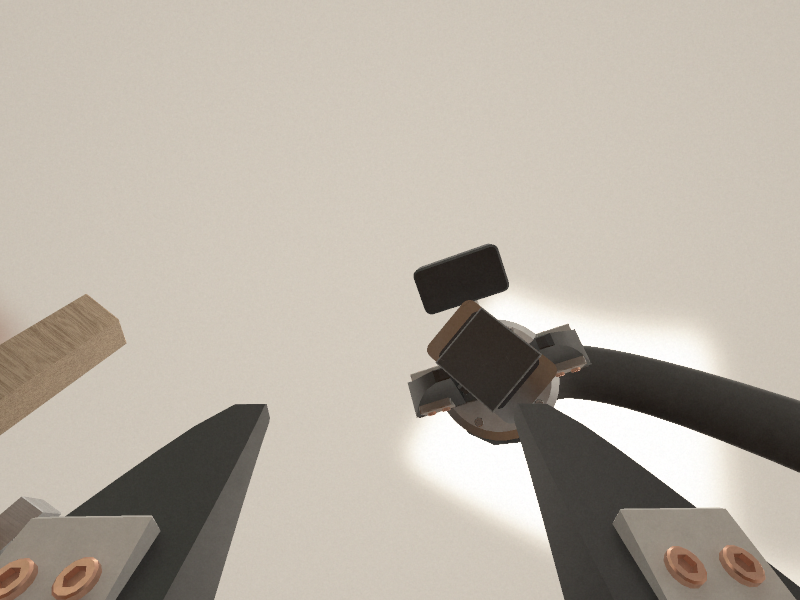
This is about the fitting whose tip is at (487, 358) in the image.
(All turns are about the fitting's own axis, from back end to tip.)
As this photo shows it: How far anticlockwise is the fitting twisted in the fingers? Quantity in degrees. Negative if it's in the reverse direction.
32
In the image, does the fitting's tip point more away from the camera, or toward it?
Toward
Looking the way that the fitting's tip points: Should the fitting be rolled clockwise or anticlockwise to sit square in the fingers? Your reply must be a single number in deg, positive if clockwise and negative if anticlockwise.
-32
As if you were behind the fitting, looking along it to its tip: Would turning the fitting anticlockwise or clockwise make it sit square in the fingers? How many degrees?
32° anticlockwise
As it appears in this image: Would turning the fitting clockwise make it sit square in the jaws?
Yes
